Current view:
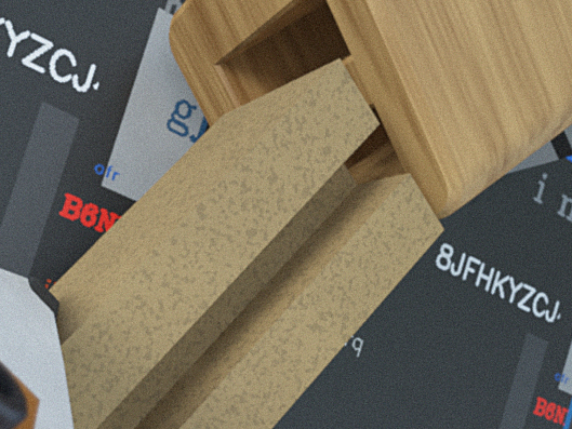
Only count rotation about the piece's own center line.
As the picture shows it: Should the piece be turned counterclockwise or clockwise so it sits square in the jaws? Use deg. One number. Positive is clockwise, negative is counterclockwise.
-4
